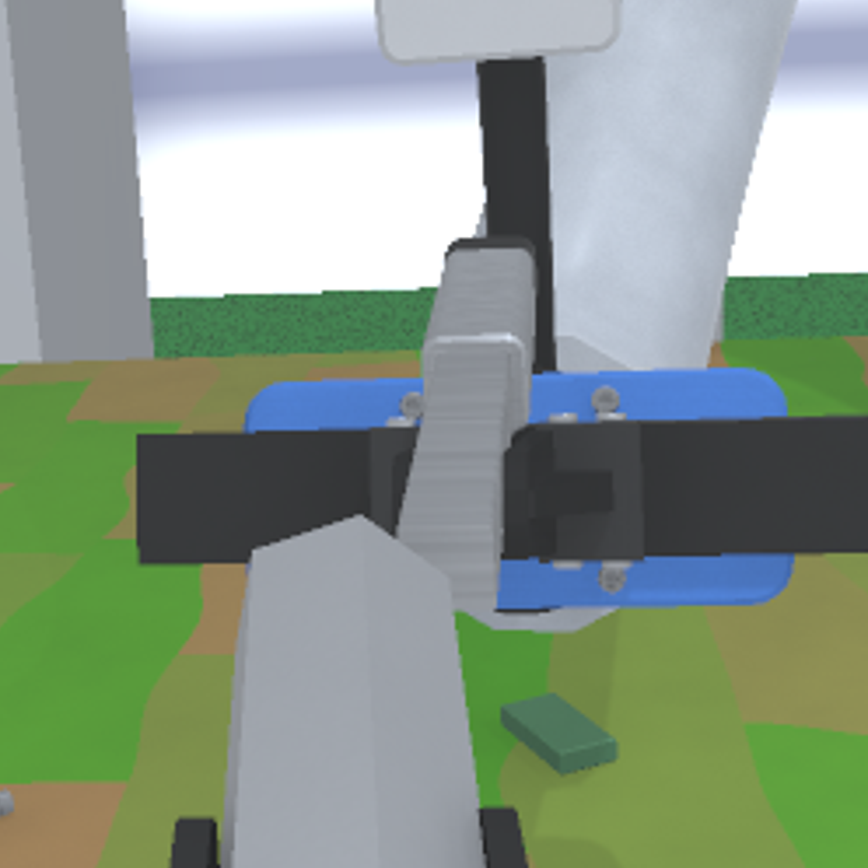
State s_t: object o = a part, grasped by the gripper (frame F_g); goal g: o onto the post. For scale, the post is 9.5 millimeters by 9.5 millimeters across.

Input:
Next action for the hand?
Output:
Tilt the part's back end 9° left and 4° to the near side, pivoting on its leading end. Turn it 15° clockwise, as seen from its back end. Shift the part 9 mm right and 2 mm to the near side. Then slide it straight on.
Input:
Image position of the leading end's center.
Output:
[341, 610]
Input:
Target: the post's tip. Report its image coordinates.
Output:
[446, 568]
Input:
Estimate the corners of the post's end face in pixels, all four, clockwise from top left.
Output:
[395, 526], [492, 524], [497, 610], [402, 611]
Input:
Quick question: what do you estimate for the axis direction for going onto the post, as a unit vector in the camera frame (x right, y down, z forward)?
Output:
[0.12, -0.33, 0.94]
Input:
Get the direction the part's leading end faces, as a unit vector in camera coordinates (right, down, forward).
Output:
[-0.03, -0.42, 0.91]
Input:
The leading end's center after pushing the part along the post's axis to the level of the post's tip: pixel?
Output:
[353, 567]
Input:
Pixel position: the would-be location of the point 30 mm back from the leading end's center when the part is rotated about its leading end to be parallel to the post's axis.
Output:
[291, 793]
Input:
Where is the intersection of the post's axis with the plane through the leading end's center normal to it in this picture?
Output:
[440, 611]
